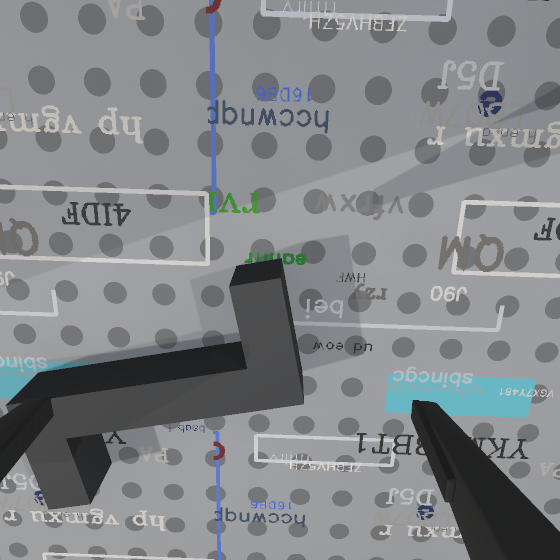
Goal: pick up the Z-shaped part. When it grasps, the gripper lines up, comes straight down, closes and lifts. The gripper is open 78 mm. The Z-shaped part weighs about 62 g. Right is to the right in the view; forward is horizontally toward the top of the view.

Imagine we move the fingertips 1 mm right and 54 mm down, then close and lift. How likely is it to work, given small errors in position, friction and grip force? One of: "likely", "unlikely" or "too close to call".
unlikely

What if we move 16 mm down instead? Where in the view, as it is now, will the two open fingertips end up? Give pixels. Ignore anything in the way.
(82, 370) and (396, 372)

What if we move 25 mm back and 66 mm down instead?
(147, 361) and (361, 362)
